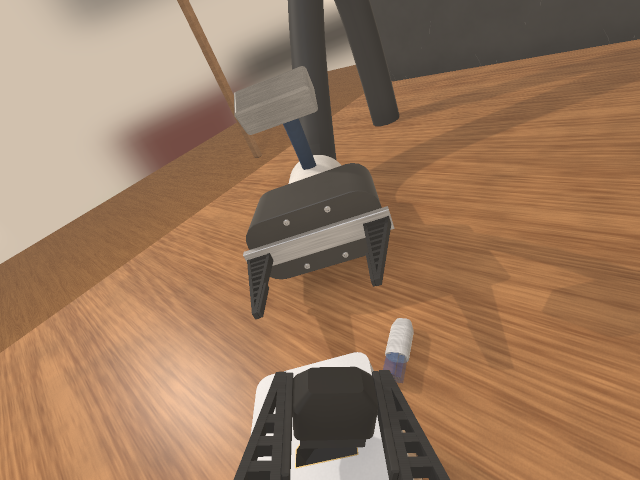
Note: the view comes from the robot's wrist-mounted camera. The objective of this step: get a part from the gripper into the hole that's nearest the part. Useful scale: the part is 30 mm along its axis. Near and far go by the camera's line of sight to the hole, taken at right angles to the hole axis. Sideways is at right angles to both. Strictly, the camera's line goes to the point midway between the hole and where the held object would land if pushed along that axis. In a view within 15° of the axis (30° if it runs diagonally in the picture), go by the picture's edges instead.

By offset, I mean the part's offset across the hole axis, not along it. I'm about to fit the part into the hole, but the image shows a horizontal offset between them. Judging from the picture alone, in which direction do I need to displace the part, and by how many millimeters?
Left, 3.8 mm.

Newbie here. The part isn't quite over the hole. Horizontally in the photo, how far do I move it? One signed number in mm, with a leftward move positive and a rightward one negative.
+3.8 mm

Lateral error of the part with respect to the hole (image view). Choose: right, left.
Right

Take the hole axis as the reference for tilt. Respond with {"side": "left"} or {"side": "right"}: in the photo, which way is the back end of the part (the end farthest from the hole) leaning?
{"side": "right"}
